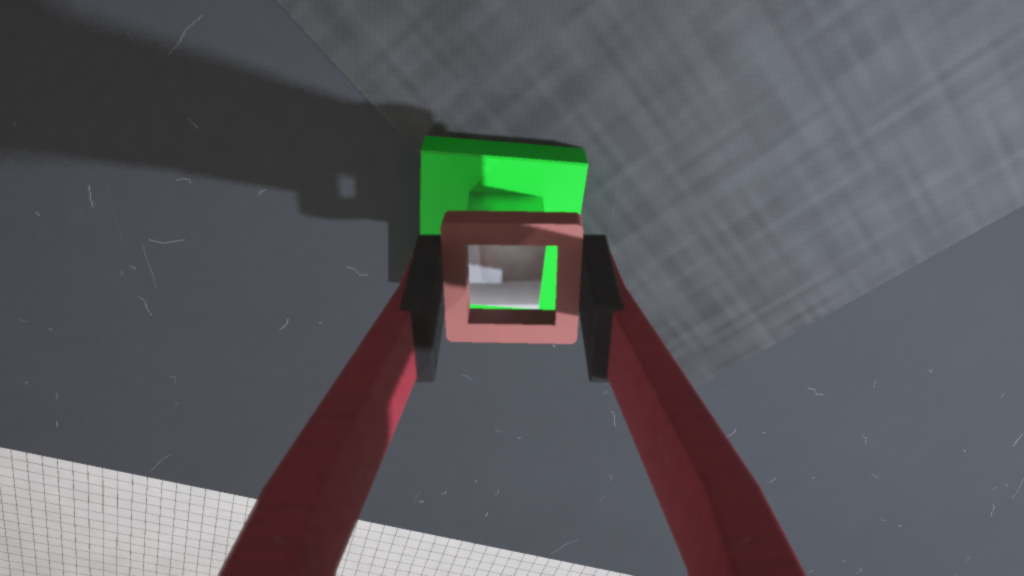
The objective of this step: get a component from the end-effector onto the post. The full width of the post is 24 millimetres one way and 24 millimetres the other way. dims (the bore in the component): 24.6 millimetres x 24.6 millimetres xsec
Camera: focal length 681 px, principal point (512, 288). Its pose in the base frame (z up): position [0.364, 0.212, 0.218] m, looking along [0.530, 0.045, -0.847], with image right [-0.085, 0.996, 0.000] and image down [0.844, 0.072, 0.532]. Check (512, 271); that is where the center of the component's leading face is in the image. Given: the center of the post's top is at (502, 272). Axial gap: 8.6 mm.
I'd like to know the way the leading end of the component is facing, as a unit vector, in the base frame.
[0.04, 0.03, -1.00]
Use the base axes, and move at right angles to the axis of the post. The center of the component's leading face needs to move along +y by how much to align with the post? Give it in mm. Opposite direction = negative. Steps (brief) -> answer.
Move right ≈ -2.9 mm, along [-0.07, 1.00, 0.00]
Move farther from the camera ≈ 5.7 mm, along [1.00, 0.07, 0.00]
y: -2.9 × 1.0 + 5.7 × 0.07 = -2.5 mm
Answer: -2.5
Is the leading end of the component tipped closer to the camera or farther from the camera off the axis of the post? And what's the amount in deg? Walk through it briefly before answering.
Leading end at (512, 271)
10 mm back along its center line: (511, 289)
If it were straight, that would be at (512, 290)
The difference has a component of 1.3 px closer to the camera
At about 3.15 px/mm, that's 1.3 / 3.15 = 0.4 mm
Its rear end leans asin(0.4 / 10) = 2° that way, so its leading end points farther from the camera
Answer: 2° farther
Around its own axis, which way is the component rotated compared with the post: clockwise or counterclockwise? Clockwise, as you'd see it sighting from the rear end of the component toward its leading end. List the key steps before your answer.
Across its leading end, its midline runs from (446, 270) to (578, 272)
Matched to the post, that would run from (446, 265) to (577, 277)
So it's rolled about 5° counterclockwise
Answer: Counterclockwise
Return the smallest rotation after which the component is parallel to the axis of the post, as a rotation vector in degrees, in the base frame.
[-2, 2, 0]
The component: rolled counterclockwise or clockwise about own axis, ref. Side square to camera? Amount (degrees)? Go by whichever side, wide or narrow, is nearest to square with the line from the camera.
3° counterclockwise
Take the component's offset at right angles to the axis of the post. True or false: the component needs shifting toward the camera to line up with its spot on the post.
False
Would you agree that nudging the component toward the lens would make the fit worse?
Yes
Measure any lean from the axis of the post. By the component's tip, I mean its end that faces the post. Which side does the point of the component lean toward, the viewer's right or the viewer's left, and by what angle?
The viewer's right, 2°
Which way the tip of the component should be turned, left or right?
It should be turned to the left.
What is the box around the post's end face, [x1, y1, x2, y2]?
[460, 233, 547, 309]
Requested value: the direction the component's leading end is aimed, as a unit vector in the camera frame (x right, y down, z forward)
[0.03, -0.50, 0.87]
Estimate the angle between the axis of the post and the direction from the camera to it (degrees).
31
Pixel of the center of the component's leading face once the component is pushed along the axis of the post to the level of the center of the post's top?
(512, 256)
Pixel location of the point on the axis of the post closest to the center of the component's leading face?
(502, 288)
